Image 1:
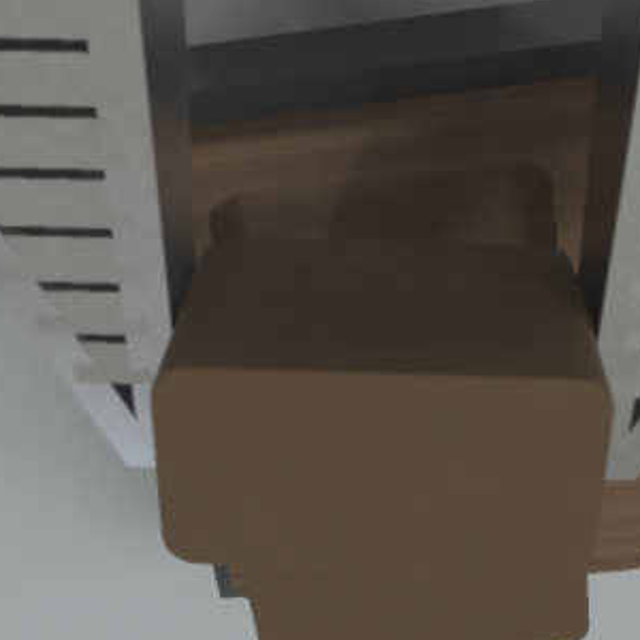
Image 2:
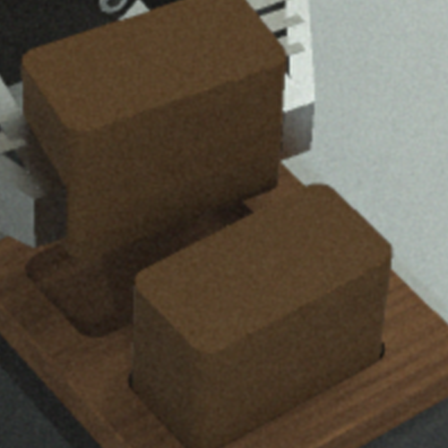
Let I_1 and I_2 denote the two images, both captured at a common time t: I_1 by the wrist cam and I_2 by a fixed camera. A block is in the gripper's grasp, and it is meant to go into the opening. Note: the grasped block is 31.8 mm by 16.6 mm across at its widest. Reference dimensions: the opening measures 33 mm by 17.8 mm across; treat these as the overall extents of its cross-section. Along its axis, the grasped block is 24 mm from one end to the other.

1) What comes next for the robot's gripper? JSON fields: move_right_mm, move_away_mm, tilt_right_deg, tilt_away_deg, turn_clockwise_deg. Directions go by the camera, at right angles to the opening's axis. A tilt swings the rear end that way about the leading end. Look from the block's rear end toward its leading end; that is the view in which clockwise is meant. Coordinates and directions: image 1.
{"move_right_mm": 0.1, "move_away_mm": 0.1, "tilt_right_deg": 0, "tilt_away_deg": 0, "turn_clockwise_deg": -8}
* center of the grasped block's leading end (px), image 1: x=384, y=330
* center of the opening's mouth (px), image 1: x=387, y=267
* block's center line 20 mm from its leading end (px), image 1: x=380, y=450
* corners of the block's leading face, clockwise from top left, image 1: x=198, y=235, x=577, y=245, x=557, y=417, x=208, y=407
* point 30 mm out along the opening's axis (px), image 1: x=383, y=424
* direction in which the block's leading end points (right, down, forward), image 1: [0.03, -0.52, 0.86]
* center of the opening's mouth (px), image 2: x=151, y=253
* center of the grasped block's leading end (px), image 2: x=152, y=184
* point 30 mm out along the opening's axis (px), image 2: x=155, y=99
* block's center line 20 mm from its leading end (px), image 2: x=154, y=77
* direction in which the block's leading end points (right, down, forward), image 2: [-0.03, 0.67, 0.74]
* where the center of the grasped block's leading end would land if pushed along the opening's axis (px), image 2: x=150, y=253
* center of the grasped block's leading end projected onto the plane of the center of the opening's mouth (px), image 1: x=386, y=266
